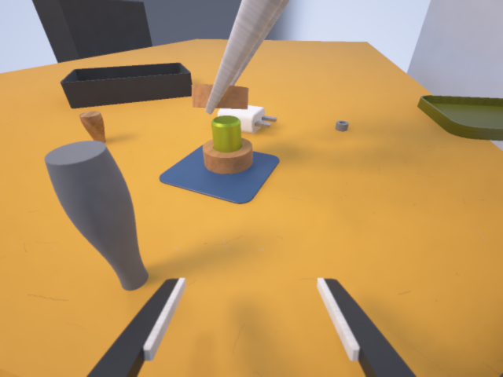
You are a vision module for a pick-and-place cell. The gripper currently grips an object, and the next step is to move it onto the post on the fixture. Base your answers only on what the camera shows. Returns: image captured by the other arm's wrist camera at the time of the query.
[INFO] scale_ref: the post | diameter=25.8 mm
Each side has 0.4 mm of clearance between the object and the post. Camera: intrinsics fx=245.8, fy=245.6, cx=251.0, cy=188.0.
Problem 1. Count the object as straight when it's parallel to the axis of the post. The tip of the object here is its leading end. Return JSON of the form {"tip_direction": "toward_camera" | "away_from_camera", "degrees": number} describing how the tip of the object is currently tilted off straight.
{"tip_direction": "toward_camera", "degrees": 16}
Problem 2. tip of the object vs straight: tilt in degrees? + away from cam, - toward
-16°
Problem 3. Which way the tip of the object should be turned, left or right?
It should be turned to the right.
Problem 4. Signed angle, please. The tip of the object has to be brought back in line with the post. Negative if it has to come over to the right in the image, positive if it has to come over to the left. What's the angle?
-5°
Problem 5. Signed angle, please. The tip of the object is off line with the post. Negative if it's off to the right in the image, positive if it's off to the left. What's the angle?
5°
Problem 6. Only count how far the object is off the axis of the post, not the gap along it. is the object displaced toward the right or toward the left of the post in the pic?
toward the left
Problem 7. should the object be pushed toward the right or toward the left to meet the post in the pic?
toward the right
